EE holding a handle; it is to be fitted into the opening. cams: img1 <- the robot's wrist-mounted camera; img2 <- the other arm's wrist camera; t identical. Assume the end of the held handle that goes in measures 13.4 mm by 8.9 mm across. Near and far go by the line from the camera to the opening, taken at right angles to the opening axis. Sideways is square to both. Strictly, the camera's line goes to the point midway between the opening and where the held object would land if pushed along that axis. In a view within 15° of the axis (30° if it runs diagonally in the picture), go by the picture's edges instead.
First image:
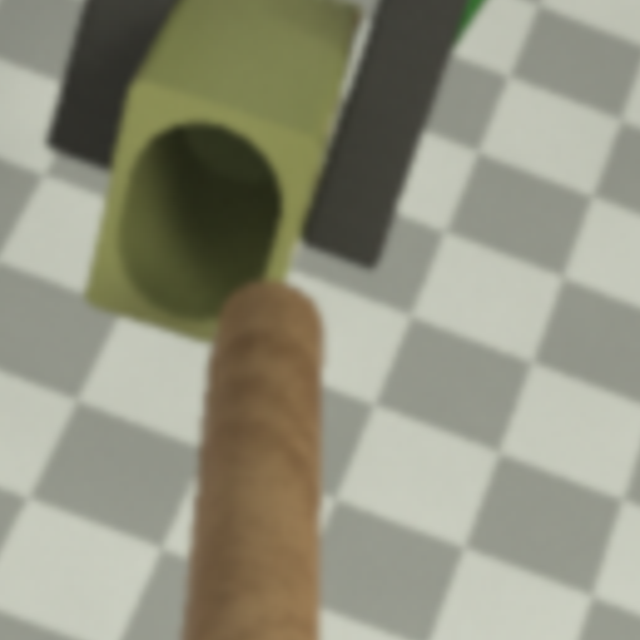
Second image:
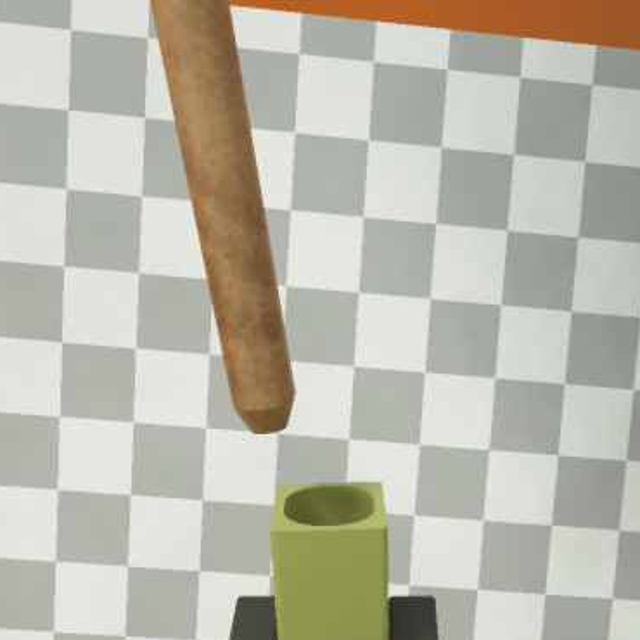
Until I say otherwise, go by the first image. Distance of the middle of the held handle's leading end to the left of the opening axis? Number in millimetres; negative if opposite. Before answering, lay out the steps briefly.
Leading end at [265, 332], opening at [199, 224]
Gap along the axis ≈ 11.4 mm
Pushed straight in, it lands at [282, 280]
Its miss has a component of 98.1 px to the right
Scale that way ≈ 11.42 px/mm
Offset = 98.1 / 11.42 = 8.6 mm
Answer: -8.6
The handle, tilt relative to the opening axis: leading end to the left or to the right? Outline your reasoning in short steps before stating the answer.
Leading end at [265, 332]
30 mm back along its center line: [255, 512]
If it were straight, that would be at [213, 493]
The difference has a component of 46.2 px to the right
At about 13.23 px/mm, that's 46.2 / 13.23 = 3.5 mm
Its rear end leans asin(3.5 / 30) = 7° that way, so its leading end points to the left
Answer: left
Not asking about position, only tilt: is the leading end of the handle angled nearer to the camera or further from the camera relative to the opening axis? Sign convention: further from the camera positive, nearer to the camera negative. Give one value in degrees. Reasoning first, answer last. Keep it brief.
Leading end at [265, 332]
30 mm back along its center line: [255, 512]
If it were straight, that would be at [213, 493]
The difference has a component of 3.4 px further from the camera
At about 11.67 px/mm, that's 3.4 / 11.67 = 0.3 mm
Its rear end leans asin(0.3 / 30) = 1° that way, so its leading end points nearer to the camera
Answer: -1
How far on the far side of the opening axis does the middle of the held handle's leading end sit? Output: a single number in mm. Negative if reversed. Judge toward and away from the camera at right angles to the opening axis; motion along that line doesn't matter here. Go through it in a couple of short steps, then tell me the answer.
The first image: leading end at [265, 332], opening at [199, 224]
The second image: leading end at [270, 427], opening at [329, 504]
Let g be the gap along the axis, d the offset away from the first image's camera, and s the offset to the right in the first image
s ≈ 8.6 mm
In the first image it looks 5.8 mm out along the axis: 0.39 g + 0.92 d - 0.04 s = 5.8
In the second image it looks 11.7 mm out along the axis: 0.94 g + 0.33 d + 0.04 s = 11.7
Solving: g = 11.4 mm, d = 1.8 mm
Answer: 1.8
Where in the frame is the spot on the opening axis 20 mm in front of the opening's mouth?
[161, 315]
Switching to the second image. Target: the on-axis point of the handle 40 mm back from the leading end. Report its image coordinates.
[212, 116]
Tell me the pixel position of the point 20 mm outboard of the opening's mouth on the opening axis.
[323, 370]
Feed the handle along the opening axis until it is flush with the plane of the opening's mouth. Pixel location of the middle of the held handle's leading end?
[275, 500]
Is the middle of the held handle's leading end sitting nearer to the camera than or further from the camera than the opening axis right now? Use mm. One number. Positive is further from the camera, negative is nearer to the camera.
3.1
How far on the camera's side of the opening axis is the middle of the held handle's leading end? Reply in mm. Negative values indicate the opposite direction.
-3.1
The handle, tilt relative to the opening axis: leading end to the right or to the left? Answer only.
right
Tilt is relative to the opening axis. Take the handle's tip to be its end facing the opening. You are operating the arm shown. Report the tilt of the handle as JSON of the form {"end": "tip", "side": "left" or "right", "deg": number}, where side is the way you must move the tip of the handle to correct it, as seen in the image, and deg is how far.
{"end": "tip", "side": "left", "deg": 7}
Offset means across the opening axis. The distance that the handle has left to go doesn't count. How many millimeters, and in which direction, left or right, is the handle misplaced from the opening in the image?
8.2 mm, left
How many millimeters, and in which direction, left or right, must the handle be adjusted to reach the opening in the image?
8.2 mm, right
